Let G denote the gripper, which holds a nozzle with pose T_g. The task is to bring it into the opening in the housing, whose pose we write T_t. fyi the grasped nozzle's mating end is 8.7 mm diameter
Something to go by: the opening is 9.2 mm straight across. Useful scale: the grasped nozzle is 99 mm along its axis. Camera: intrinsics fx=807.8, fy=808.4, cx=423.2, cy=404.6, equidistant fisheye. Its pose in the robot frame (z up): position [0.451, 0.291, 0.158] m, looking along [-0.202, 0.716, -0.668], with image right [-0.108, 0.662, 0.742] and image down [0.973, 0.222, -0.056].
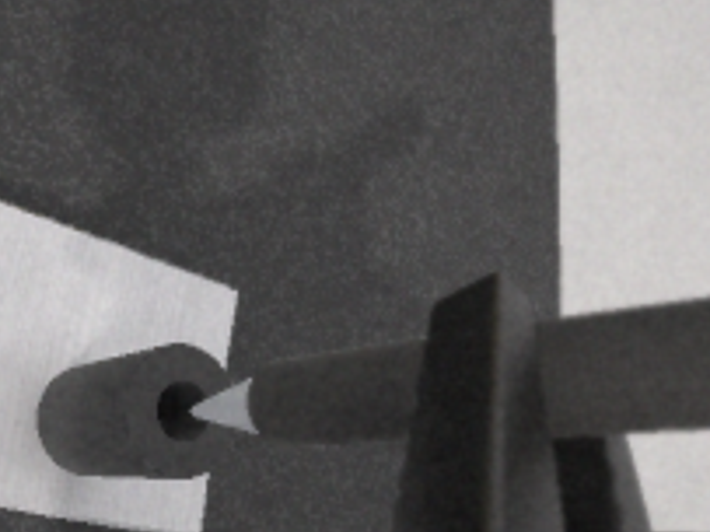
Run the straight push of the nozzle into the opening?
Yes. It's lined up and straight, so guide it straight in.

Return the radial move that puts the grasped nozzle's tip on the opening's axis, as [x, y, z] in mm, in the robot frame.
[-0.2, -0.1, 0.0]

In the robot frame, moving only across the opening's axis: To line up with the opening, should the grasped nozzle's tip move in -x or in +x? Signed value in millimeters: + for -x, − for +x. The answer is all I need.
0.2

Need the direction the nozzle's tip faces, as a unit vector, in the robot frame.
[0.00, 0.00, -1.00]

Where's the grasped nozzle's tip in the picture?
(196, 411)

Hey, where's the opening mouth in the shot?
(183, 411)

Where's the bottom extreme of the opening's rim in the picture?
(186, 442)

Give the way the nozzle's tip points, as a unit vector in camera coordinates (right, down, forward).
[-0.74, 0.06, 0.67]

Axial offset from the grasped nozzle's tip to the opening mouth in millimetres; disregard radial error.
3.5 mm

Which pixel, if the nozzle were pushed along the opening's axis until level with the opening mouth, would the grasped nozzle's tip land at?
(184, 412)
